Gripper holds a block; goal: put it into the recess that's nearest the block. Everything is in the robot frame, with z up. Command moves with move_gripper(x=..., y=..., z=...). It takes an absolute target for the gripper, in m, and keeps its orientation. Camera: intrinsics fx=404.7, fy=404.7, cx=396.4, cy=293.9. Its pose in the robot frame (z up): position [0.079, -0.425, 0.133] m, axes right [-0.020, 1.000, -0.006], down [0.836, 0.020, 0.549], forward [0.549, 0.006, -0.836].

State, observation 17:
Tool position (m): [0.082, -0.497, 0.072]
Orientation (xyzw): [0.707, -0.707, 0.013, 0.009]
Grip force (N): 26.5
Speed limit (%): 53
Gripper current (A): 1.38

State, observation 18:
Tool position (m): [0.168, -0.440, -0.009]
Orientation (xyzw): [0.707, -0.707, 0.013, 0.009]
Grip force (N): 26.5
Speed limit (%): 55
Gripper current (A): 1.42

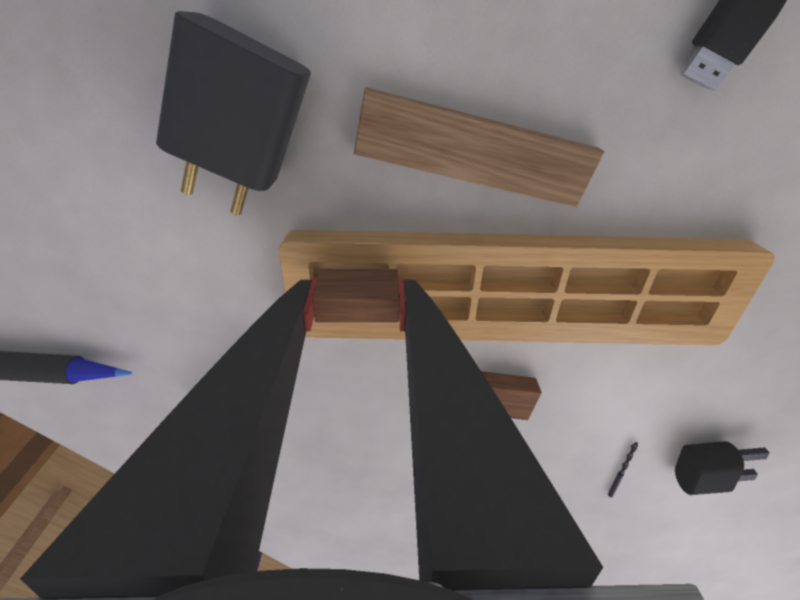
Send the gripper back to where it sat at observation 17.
move_gripper(x=0.082, y=-0.497, z=0.072)
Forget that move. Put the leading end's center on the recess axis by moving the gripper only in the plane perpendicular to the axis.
move_gripper(x=0.168, y=-0.445, z=-0.009)
